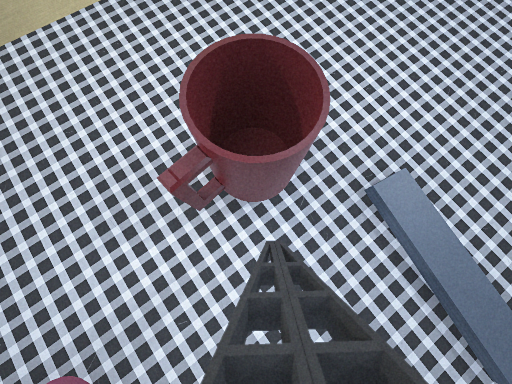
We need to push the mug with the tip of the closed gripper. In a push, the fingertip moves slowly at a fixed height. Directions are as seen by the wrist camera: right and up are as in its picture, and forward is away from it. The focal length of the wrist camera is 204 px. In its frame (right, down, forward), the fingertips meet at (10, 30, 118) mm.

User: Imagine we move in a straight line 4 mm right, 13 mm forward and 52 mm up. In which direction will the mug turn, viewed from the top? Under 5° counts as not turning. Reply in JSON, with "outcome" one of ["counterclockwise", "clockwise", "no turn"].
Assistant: {"outcome": "counterclockwise"}

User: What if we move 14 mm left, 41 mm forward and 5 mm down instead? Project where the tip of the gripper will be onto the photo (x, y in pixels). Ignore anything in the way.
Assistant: (250, 236)

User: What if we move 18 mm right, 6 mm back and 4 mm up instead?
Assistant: (308, 240)
